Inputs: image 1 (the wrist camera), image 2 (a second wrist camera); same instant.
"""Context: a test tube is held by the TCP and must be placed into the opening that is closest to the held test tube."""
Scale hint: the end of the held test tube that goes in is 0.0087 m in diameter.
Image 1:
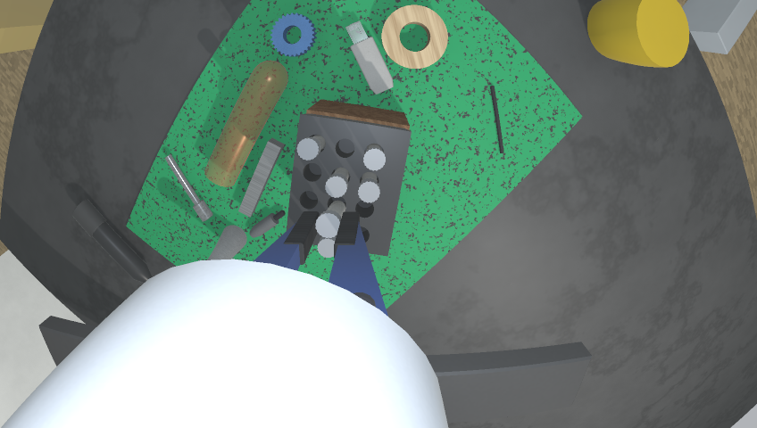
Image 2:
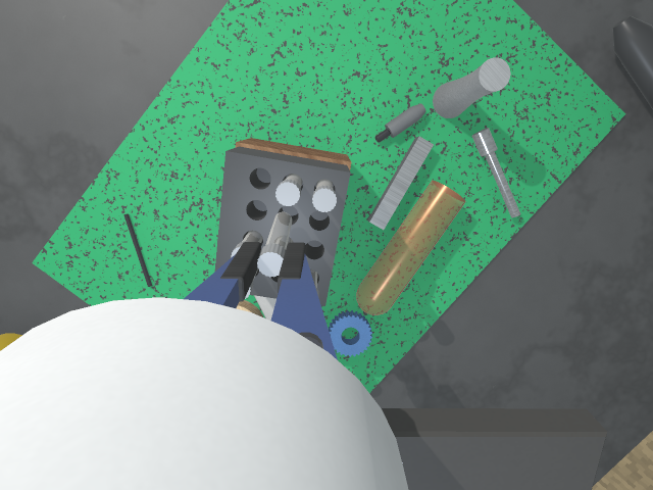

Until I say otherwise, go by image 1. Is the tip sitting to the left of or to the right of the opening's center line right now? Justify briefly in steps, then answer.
Tip at (338, 207), opening at (336, 204)
Gap along the axis ≈ 8.0 mm
Pushed straight in, it lands at (339, 204)
Its miss has a component of 2.4 px to the right
Scale that way ≈ 1.74 px/mm
Offset = 2.4 / 1.74 = 1.4 mm
Answer: Right
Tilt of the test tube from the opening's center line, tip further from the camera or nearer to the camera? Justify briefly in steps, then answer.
If it were straight, the test tube would be seen about 16° from end-on
It's seen about 10° from end-on
Its rear end leans 16 - 10 = 6° nearer to the camera, so its tip points further from the camera
Answer: Further
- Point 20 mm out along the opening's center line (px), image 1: (333, 214)
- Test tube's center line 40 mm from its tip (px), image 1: (330, 221)
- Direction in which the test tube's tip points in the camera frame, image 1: [-0.02, -0.17, 0.99]
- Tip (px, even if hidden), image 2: (283, 219)
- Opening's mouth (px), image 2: (288, 215)
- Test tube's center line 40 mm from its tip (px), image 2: (273, 254)
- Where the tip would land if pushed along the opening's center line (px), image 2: (285, 215)
